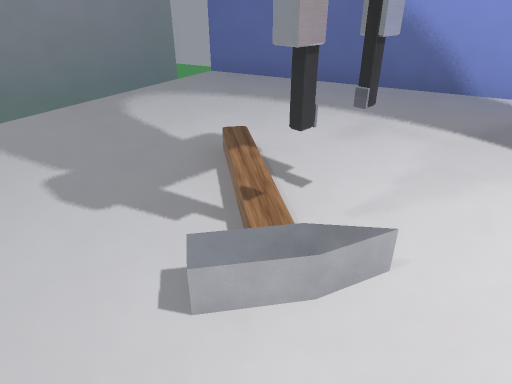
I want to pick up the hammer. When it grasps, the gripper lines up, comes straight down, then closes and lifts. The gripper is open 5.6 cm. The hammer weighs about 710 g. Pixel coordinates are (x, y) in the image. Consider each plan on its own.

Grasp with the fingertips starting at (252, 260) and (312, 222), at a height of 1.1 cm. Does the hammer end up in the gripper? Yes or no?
No

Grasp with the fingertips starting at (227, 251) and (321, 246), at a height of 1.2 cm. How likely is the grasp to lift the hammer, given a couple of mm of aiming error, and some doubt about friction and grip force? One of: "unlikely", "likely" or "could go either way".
could go either way
